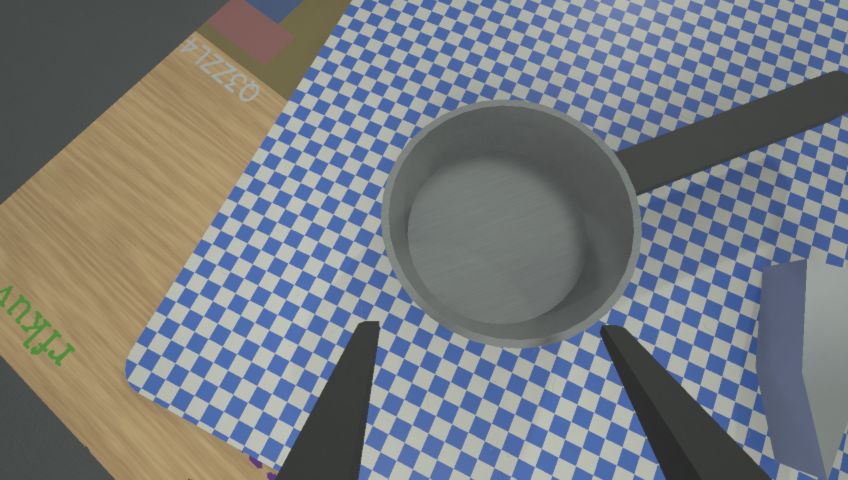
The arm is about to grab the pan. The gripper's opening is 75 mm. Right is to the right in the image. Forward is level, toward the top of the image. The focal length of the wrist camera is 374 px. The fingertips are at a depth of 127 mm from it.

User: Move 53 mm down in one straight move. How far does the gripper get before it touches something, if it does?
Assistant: About 32 mm

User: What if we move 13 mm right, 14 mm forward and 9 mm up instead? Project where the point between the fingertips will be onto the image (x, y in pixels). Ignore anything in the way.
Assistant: (531, 282)

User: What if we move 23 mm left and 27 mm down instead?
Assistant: (422, 327)

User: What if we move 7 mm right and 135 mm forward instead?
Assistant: (493, 0)

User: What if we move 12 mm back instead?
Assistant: (491, 364)

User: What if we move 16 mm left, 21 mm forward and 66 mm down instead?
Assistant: (437, 286)

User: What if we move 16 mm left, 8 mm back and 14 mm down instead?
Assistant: (440, 348)

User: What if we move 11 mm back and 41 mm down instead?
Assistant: (475, 353)

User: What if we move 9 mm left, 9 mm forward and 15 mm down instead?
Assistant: (459, 303)
